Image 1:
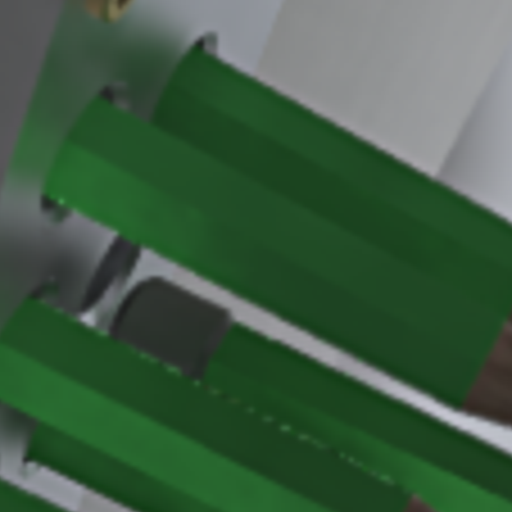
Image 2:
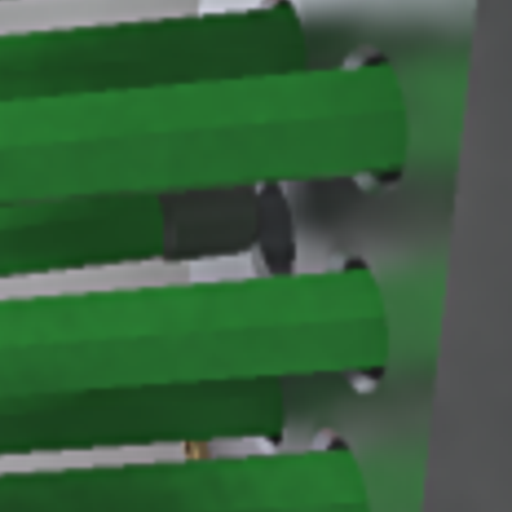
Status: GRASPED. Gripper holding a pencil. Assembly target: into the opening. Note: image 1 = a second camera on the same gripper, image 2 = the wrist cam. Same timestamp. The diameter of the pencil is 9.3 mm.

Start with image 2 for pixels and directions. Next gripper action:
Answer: Shift the pencil 2.9 mm toward the bottom of the picture and 2.1 mm away from the viewer. Then guide it straight in.
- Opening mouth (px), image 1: (115, 269)
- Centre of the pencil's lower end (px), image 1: (125, 316)
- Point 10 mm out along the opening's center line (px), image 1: (219, 323)
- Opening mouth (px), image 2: (268, 232)
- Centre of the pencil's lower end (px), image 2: (247, 204)
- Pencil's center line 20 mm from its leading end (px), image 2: (32, 230)
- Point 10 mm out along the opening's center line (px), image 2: (161, 241)
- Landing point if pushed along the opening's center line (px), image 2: (273, 202)
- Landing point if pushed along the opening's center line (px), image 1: (100, 303)
